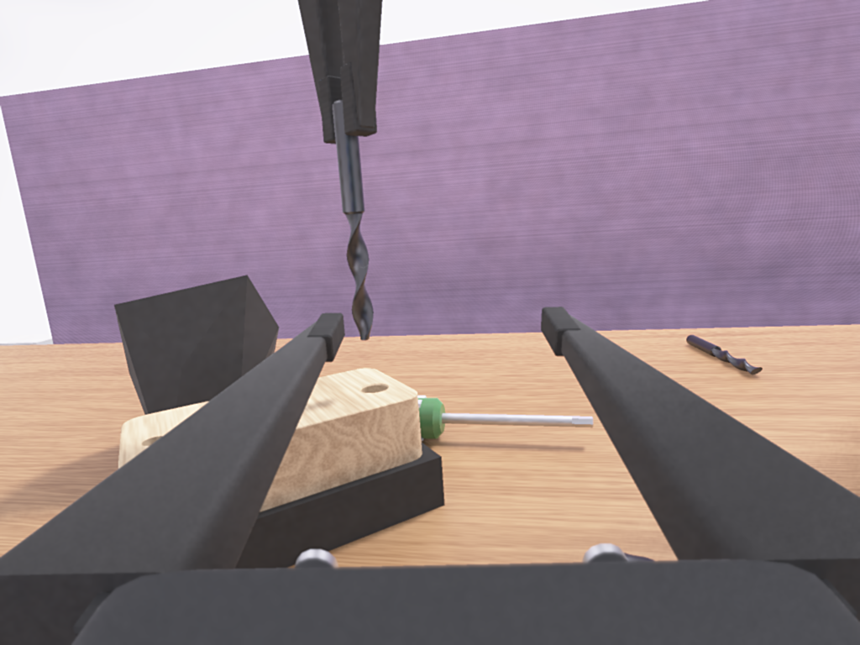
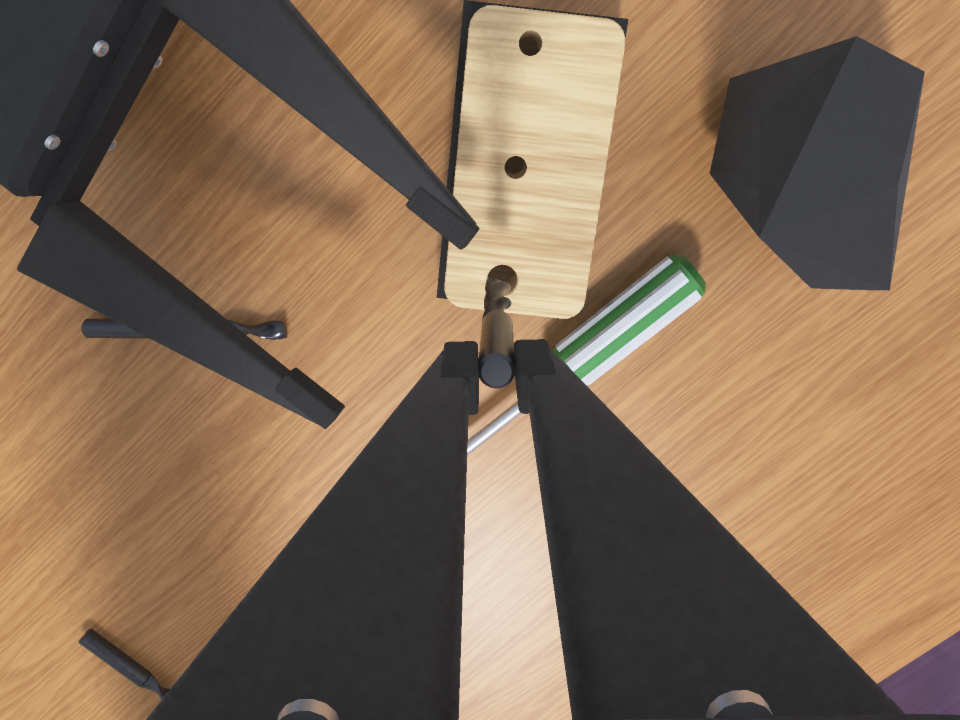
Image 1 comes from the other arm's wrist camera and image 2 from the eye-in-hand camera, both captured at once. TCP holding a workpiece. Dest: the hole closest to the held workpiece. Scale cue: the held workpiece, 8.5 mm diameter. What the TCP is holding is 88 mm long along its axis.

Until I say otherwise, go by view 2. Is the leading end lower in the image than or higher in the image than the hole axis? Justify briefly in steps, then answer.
Leading end at (497, 285), hole at (502, 280)
Gap along the axis ≈ 22.1 mm
Pushed straight in, it lands at (497, 271)
Its miss has a component of 8.2 px up in the image
Scale that way ≈ 2.7 px/mm
Offset = 8.2 / 2.7 = 3.0 mm
Answer: Higher
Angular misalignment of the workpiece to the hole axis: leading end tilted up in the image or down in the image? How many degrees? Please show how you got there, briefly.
Leading end at (497, 285)
50 mm back along its center line: (497, 326)
If it were straight, that would be at (499, 326)
The difference has a component of 0.2 px up in the image
At about 3.54 px/mm, that's 0.2 / 3.54 = 0.1 mm
Its rear end leans asin(0.1 / 50) = 0° that way
Answer: 0°
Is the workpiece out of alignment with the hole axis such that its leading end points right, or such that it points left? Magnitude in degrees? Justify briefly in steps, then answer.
Leading end at (497, 285)
50 mm back along its center line: (497, 326)
If it were straight, that would be at (499, 326)
The difference has a component of 2.3 px left
At about 3.68 px/mm, that's 2.3 / 3.68 = 0.6 mm
Its rear end leans asin(0.6 / 50) = 1° that way, so its leading end points right
Answer: Right, 1°
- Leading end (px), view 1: (365, 338)
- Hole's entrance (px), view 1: (374, 388)
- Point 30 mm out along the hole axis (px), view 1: (367, 316)
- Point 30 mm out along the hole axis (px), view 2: (503, 299)
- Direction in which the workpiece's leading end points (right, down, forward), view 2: [0.03, -0.32, 0.95]
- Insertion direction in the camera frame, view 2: [0.02, -0.32, 0.95]
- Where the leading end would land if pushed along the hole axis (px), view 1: (369, 390)
